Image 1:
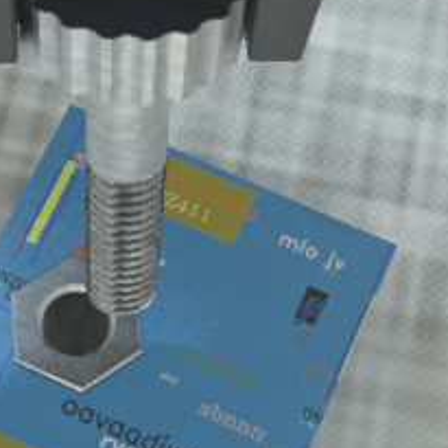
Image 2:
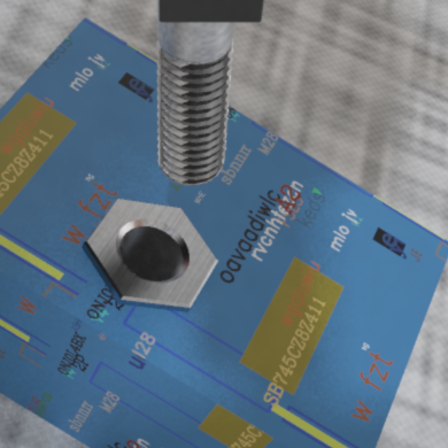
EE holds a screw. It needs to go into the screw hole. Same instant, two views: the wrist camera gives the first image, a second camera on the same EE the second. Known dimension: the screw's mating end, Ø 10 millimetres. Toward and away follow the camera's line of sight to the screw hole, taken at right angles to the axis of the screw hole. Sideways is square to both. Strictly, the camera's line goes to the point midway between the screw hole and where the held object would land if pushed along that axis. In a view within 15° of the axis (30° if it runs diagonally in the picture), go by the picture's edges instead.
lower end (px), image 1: [121, 290]
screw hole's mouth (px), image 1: [76, 321]
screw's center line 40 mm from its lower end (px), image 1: [130, 39]
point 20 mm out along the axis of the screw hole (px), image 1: [75, 266]
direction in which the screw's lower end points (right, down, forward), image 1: [0.00, 0.53, 0.85]
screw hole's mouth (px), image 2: [153, 250]
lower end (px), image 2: [191, 162]
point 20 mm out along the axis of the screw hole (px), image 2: [196, 170]
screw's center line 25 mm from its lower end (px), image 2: [195, 32]
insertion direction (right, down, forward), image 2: [-0.32, 0.50, 0.80]
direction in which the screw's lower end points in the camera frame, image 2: [0.00, 0.53, 0.85]
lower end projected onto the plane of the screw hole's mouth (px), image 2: [160, 220]
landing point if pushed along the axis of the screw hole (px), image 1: [117, 328]

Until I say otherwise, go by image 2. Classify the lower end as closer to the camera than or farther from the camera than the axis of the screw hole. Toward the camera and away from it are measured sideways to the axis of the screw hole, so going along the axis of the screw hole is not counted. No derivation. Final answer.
farther

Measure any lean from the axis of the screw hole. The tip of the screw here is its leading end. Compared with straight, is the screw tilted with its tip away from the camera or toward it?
It's tilted with its tip away from the camera.

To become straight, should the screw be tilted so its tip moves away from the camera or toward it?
It should be tilted so its tip moves toward the camera.

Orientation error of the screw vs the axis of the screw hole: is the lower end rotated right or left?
right

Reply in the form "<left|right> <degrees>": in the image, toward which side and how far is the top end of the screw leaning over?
left 16.9
